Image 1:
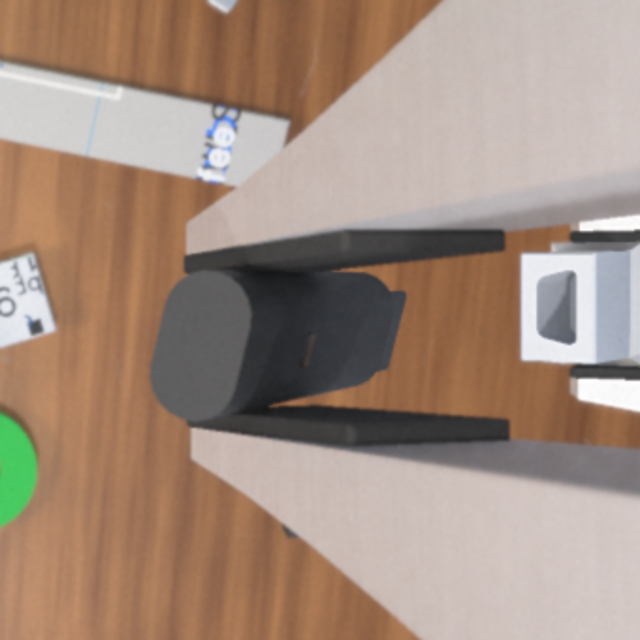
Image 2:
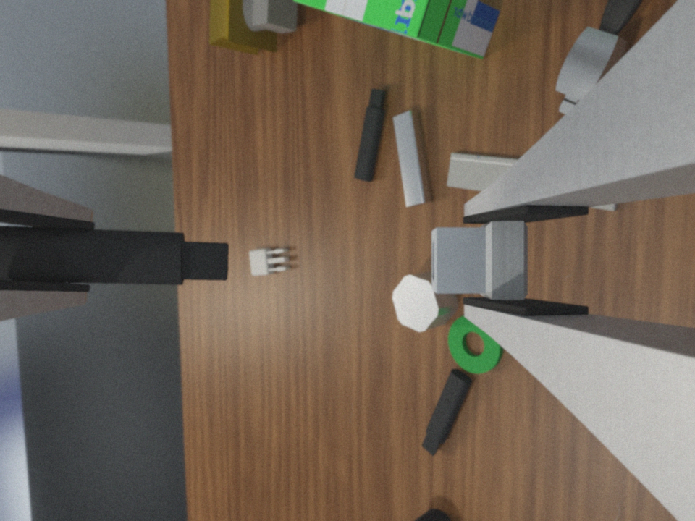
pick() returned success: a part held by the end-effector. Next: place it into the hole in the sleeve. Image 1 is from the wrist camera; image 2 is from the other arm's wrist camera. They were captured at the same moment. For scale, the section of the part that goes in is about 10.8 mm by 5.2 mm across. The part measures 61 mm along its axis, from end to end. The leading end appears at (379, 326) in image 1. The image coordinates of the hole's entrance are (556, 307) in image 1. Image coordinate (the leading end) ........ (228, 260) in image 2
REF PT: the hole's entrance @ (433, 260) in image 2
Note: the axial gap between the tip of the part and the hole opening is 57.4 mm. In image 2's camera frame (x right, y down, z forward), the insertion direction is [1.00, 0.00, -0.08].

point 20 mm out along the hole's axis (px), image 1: (496, 313)
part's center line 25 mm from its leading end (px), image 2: (134, 257)
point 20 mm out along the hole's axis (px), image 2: (361, 260)
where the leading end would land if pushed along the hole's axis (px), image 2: (434, 260)
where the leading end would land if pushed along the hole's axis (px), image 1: (573, 307)
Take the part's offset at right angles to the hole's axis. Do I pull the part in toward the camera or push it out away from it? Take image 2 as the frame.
Push it out away from the camera, 2.7 mm.
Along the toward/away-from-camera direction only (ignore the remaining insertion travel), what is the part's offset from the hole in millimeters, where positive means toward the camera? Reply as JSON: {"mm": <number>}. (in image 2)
{"mm": 2.7}
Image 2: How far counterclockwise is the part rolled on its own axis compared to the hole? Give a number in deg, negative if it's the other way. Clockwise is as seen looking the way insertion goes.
-14
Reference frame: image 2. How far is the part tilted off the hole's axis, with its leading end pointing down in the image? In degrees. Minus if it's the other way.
2
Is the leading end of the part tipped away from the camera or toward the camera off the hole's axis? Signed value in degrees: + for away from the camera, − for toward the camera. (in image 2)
15
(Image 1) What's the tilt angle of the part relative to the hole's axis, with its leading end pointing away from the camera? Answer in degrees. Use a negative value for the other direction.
15
